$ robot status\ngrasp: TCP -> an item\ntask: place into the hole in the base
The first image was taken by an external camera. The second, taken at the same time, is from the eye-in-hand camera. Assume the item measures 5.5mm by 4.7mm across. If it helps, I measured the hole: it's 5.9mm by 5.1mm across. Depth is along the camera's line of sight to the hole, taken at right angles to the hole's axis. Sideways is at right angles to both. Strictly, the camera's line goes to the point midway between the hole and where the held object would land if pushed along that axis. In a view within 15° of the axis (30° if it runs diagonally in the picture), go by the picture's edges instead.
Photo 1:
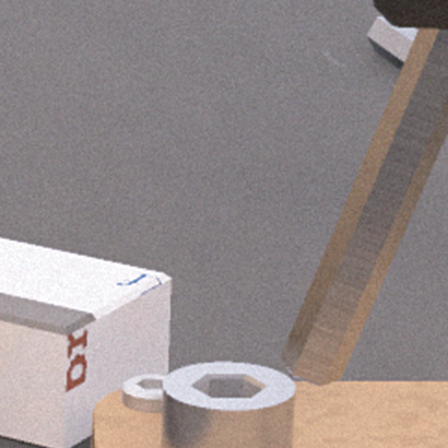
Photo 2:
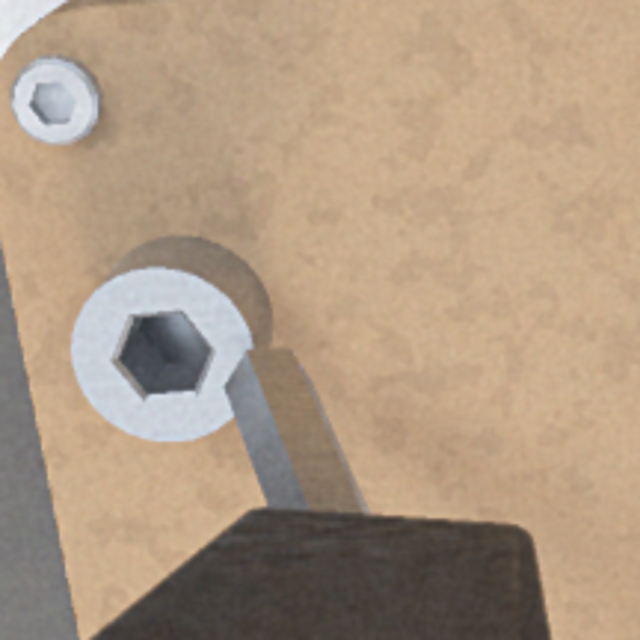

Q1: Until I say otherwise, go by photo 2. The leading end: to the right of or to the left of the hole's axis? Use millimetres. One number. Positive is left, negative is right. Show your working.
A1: Leading end at [267, 382], hole at [163, 356]
Gap along the axis ≈ 2.0 mm
Pushed straight in, it lands at [272, 372]
Its miss has a component of 103.0 px right
Scale that way ≈ 16.36 px/mm
Offset = 103.0 / 16.36 = 6.3 mm
Answer: -6.3
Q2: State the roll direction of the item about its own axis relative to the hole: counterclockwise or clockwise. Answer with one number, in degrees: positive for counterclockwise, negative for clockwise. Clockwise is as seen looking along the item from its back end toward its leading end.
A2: -9
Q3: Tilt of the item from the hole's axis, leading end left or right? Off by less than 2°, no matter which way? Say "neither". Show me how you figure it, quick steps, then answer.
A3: Leading end at [267, 382]
10 mm back along its center line: [295, 450]
If it were straight, that would be at [239, 438]
The difference has a component of 54.4 px right
At about 17.47 px/mm, that's 54.4 / 17.47 = 3.1 mm
Its back end leans asin(3.1 / 10) = 18° that way, so its leading end points left
Answer: Left
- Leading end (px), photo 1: [309, 371]
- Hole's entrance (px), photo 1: [228, 385]
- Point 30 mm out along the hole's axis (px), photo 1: [243, 51]
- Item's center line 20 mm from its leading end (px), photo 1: [395, 170]
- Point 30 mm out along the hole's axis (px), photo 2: [46, 542]
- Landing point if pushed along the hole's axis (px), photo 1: [308, 393]
